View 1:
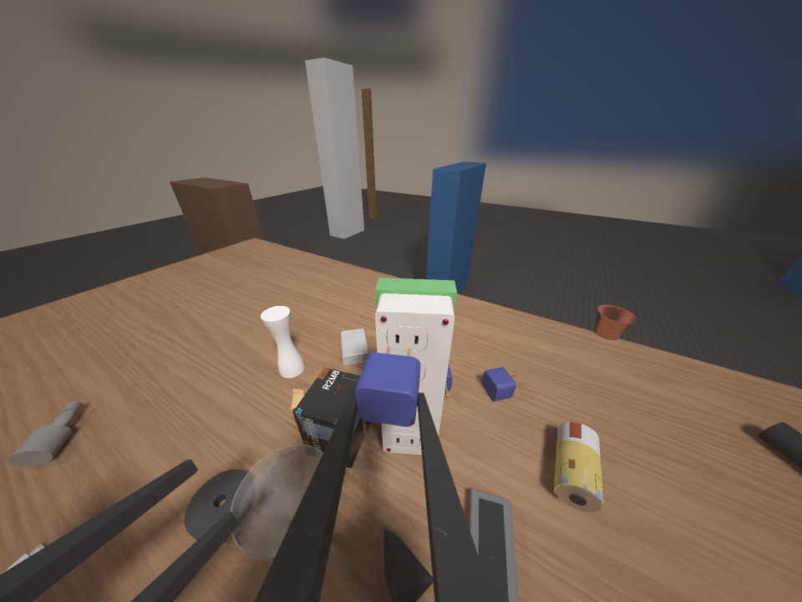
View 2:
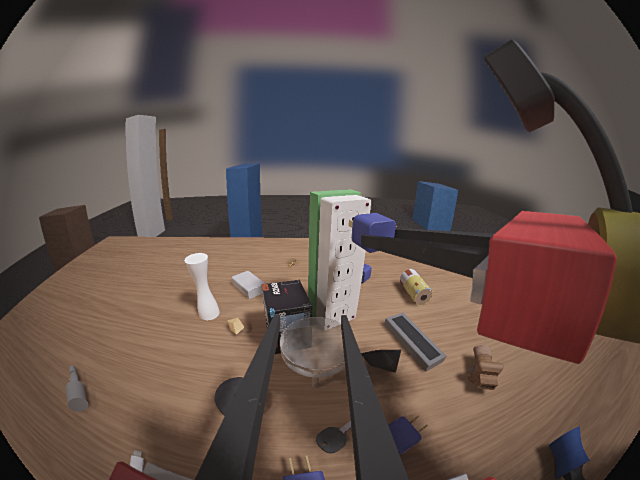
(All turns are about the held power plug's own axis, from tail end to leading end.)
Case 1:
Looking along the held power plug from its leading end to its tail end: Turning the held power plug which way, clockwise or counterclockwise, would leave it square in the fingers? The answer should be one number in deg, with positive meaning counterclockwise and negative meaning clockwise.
0
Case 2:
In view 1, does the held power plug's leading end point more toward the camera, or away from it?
away
